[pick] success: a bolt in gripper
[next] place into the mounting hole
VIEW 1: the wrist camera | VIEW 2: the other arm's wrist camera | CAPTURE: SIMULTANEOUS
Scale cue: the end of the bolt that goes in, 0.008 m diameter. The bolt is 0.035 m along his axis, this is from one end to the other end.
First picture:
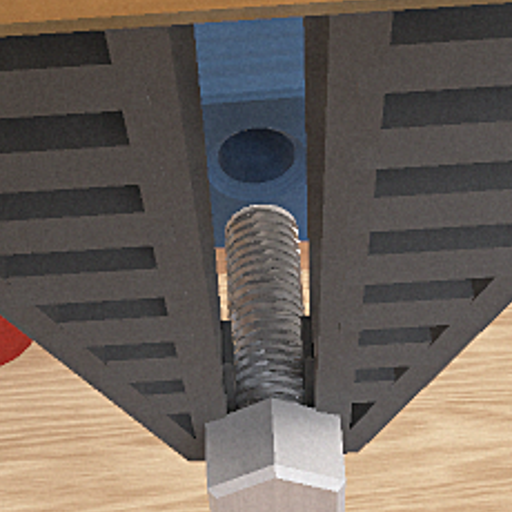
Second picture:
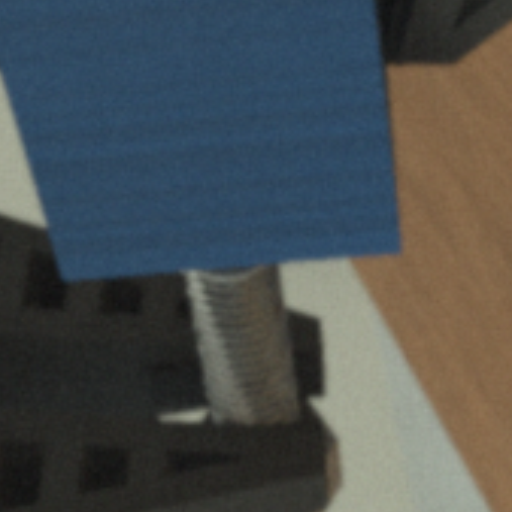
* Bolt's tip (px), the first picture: [261, 228]
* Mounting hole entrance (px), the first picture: [257, 166]
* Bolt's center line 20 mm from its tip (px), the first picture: [270, 380]
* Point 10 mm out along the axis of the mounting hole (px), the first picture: [263, 236]
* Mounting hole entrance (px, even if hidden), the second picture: [211, 164]
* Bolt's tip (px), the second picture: [228, 242]
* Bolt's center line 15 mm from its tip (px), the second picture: [247, 360]
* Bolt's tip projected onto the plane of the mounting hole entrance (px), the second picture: [211, 163]
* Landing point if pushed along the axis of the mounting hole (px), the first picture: [255, 166]
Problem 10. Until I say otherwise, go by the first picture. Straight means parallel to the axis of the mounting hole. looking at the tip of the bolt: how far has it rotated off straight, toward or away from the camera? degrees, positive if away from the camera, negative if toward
+2°
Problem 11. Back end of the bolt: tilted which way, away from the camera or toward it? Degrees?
Toward the camera, 2°
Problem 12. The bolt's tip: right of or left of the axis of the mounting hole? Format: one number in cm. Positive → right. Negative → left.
-0.02
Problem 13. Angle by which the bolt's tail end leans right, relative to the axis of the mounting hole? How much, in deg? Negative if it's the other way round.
-1
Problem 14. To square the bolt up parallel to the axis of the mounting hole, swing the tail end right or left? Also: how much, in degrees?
1° right
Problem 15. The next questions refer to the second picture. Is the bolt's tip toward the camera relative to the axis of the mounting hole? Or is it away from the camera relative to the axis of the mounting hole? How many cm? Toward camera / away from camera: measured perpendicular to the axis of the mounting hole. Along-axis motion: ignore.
0.02 cm away
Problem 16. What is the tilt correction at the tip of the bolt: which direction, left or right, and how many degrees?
Left, 2°
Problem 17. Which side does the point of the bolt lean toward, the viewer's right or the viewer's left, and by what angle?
The viewer's right, 2°
